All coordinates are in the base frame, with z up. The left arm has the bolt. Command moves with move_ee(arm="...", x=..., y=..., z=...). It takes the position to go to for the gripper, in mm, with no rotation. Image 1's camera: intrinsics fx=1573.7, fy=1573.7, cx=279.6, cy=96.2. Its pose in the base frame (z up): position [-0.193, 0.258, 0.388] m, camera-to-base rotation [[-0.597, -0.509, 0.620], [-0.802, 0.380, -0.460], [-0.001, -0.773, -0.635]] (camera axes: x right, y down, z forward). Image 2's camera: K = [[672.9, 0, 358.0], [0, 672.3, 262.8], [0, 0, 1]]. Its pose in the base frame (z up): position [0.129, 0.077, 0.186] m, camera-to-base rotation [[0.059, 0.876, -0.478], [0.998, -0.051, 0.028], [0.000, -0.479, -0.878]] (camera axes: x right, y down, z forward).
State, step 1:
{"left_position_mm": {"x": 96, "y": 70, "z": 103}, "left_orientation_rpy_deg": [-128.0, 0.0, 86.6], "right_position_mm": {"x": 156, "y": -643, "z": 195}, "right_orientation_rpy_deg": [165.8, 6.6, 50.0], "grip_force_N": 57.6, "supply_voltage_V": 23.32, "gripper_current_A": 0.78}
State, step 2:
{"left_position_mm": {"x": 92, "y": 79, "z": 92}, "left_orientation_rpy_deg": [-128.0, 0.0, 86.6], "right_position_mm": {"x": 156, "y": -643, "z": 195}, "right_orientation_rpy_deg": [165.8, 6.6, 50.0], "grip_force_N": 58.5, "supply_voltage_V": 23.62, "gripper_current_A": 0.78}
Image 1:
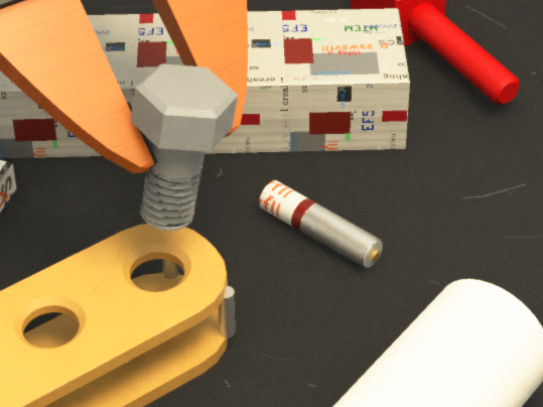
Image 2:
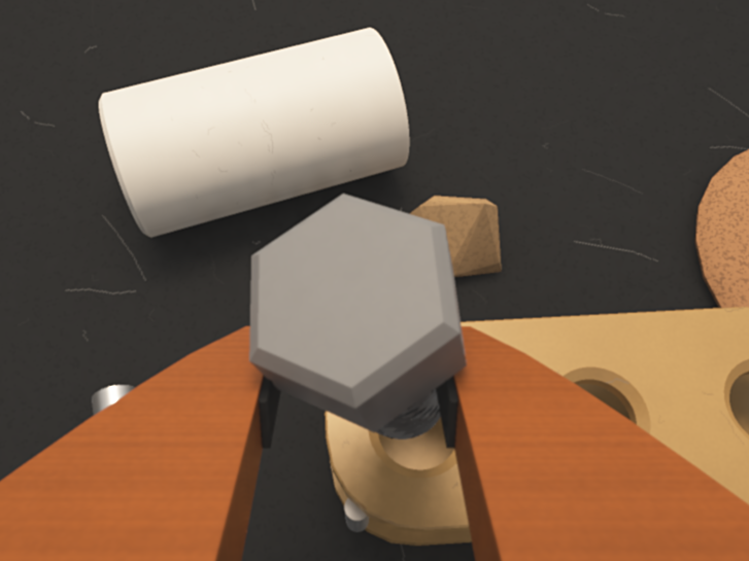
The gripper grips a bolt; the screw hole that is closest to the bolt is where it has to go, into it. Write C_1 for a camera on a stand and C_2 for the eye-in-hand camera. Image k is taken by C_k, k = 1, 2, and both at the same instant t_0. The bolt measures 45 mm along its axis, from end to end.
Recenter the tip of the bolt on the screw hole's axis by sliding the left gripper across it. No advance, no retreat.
move_ee(arm="left", x=92, y=83, z=92)
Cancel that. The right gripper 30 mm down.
move_ee(arm="right", x=156, y=-643, z=165)
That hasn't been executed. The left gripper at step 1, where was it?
{"x": 96, "y": 70, "z": 103}
